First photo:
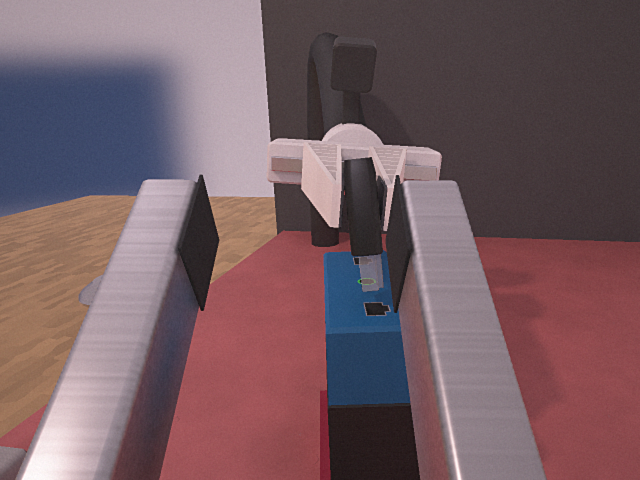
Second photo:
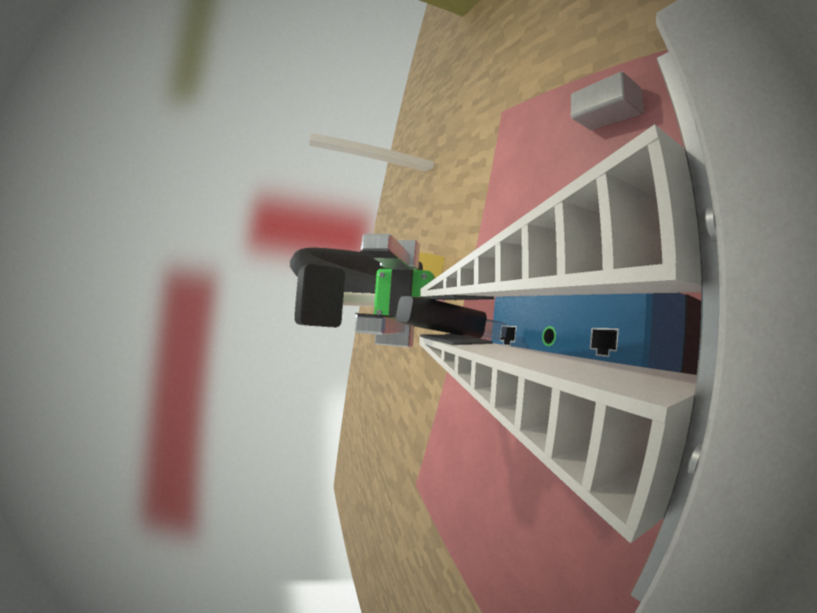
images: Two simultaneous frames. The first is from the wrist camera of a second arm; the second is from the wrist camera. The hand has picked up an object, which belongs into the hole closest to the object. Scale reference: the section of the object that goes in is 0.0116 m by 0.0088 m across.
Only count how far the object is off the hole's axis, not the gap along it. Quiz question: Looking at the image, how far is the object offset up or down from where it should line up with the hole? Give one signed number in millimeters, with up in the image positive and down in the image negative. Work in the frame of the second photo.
+1.6 mm

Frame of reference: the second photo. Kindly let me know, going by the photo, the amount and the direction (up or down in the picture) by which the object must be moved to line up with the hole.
Down, 1.6 mm

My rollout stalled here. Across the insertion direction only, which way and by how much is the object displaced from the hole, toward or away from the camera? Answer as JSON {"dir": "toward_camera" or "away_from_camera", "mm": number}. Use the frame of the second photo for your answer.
{"dir": "toward_camera", "mm": 3.1}

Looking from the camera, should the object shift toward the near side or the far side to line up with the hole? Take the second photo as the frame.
Far side

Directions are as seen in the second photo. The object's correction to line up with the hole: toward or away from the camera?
Away

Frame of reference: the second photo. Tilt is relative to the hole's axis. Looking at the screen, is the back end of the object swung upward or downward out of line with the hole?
upward

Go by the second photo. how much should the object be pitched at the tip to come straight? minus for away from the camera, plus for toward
+6°

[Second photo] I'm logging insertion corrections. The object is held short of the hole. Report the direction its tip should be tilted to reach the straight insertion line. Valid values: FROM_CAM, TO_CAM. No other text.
TO_CAM

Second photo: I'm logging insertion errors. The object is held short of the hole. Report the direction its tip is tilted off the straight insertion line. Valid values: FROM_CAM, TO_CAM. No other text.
FROM_CAM
